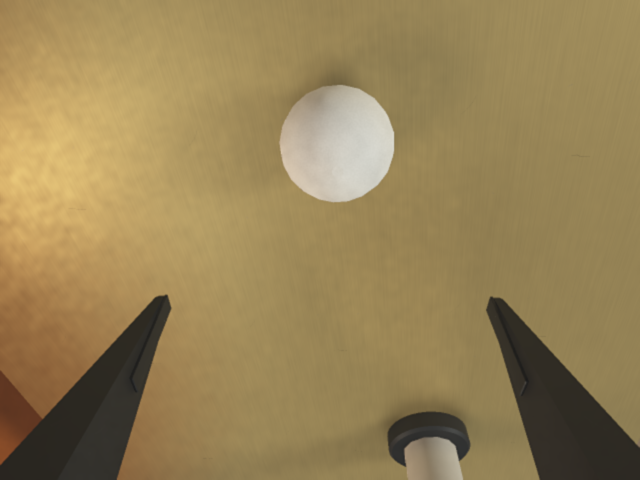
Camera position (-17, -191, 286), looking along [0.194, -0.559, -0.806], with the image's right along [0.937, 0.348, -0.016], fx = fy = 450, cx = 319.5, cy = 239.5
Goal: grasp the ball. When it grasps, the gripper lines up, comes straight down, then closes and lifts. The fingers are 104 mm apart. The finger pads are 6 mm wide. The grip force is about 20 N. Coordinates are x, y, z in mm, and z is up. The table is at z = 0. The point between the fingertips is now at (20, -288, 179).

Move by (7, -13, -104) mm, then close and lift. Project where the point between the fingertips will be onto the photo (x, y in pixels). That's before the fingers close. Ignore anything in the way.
(332, 184)

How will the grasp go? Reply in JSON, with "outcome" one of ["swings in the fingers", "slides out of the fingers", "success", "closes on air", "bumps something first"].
{"outcome": "closes on air"}

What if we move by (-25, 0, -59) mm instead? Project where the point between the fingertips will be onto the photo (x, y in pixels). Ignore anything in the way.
(271, 188)

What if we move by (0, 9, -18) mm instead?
(336, 249)

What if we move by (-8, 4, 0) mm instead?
(310, 286)

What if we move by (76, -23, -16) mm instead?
(476, 359)

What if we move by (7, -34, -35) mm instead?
(315, 303)

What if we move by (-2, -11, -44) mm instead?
(313, 244)

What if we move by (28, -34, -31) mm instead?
(359, 322)
